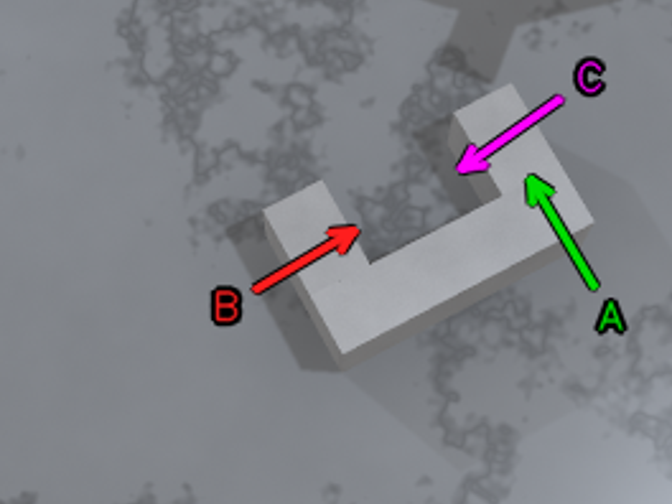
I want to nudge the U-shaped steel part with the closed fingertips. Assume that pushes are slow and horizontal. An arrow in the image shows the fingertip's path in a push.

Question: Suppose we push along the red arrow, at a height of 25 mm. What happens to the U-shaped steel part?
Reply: It slides, and turns clockwise by about 10° (seen from above).

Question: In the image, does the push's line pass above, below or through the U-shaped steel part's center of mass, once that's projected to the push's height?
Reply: Above it

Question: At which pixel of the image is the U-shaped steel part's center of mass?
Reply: (433, 242)

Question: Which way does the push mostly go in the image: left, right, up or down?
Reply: right

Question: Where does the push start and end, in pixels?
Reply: From (256, 289) to (353, 231)
